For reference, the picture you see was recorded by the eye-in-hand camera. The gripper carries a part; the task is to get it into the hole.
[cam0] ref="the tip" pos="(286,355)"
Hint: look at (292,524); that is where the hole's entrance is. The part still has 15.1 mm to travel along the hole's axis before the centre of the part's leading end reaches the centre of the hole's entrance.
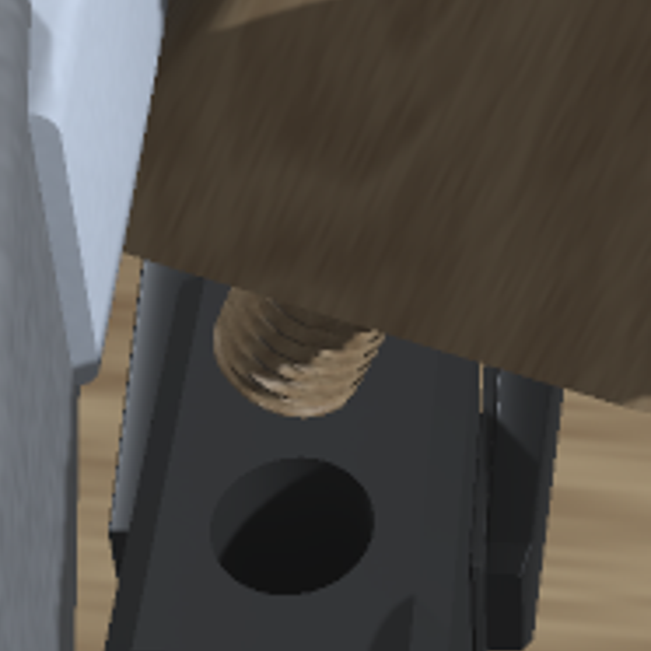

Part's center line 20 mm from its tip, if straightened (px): (264,124)
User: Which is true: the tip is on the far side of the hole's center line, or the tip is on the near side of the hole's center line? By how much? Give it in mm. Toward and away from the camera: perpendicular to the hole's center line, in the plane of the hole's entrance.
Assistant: 1.2 mm to the far side
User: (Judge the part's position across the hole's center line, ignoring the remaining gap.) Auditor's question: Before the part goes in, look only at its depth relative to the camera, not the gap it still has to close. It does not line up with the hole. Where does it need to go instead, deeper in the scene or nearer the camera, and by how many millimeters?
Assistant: Nearer the camera, 1.2 mm
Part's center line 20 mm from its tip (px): (394,140)
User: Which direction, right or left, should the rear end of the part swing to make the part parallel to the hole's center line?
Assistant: Left
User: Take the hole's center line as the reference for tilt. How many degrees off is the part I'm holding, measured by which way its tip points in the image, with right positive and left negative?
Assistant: -22°
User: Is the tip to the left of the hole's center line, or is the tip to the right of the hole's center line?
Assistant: Right
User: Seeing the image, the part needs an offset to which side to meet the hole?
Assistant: The left
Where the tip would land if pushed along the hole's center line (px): (300,508)
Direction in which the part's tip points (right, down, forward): [-0.37, 0.76, 0.54]
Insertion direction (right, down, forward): [0.00, 0.81, 0.59]
